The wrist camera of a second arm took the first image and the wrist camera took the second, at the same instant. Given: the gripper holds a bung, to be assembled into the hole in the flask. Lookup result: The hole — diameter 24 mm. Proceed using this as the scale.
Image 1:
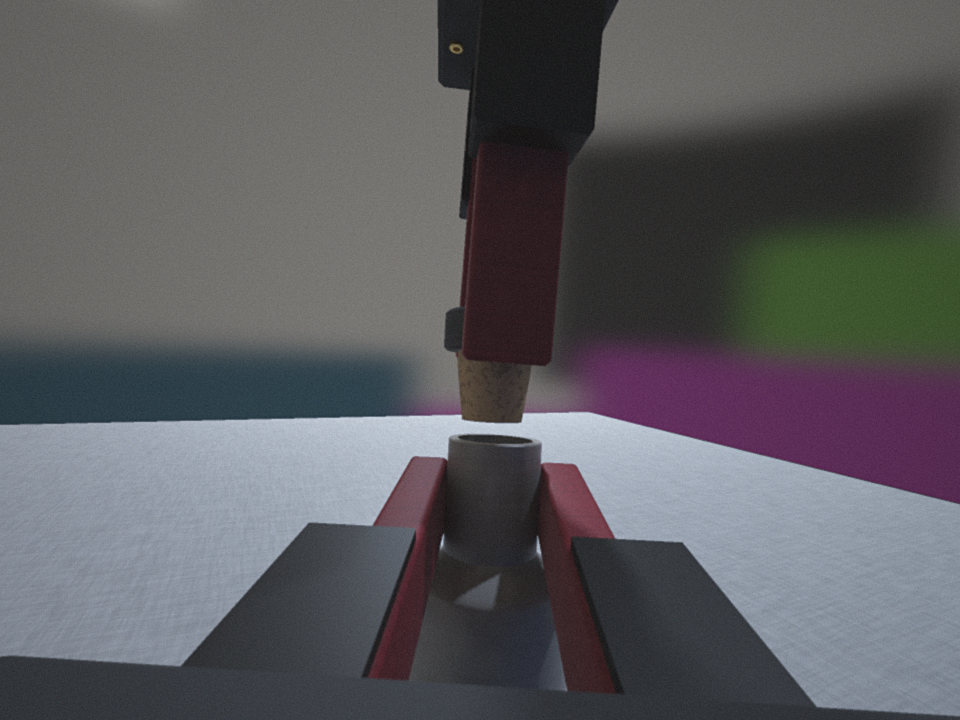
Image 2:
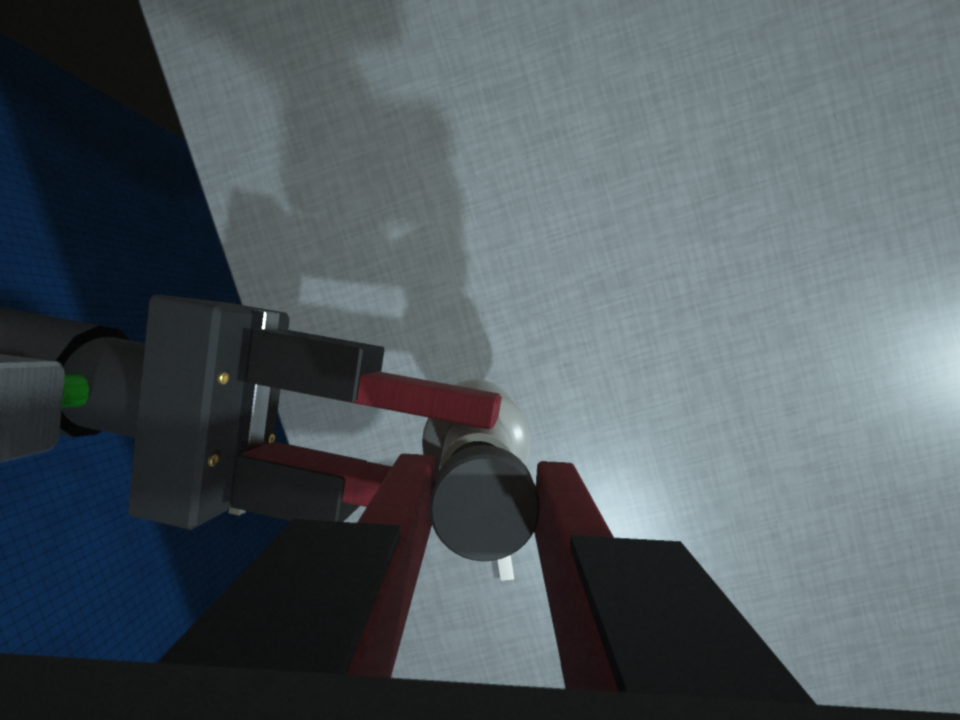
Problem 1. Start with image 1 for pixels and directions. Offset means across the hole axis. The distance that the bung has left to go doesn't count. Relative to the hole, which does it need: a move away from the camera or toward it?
toward
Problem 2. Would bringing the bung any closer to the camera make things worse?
No
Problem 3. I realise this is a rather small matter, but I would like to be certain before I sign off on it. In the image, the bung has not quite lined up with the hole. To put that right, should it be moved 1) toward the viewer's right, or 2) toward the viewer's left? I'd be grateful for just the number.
1
